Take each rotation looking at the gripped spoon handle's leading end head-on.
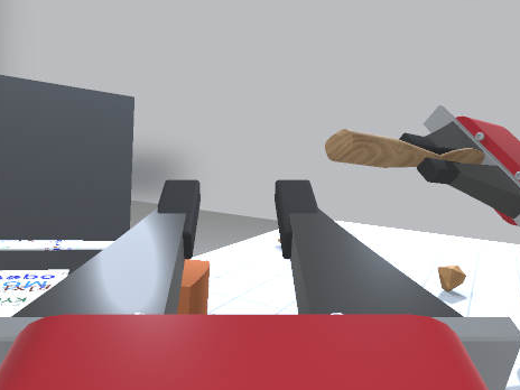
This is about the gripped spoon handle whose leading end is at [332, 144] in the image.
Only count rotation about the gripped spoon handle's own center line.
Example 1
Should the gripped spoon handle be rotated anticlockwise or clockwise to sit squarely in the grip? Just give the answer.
anticlockwise
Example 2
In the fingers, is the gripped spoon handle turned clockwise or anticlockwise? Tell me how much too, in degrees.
13° clockwise
